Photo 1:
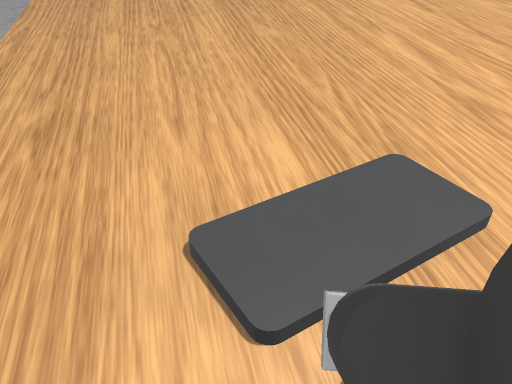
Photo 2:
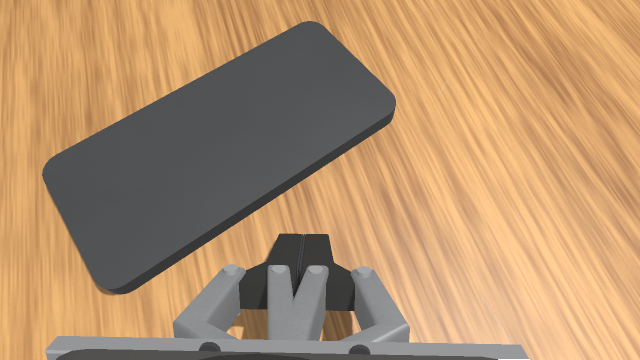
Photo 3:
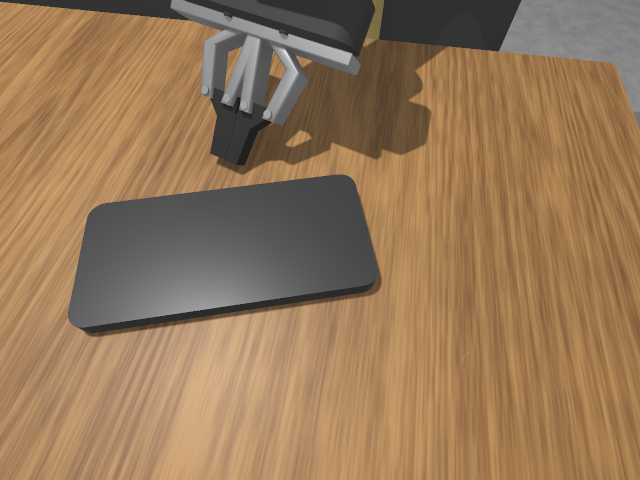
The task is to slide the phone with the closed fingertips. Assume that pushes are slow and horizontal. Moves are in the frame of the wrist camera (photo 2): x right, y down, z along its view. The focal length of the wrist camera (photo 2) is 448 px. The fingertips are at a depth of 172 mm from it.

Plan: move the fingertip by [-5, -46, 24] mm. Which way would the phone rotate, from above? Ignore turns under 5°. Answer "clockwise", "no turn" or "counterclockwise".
counterclockwise
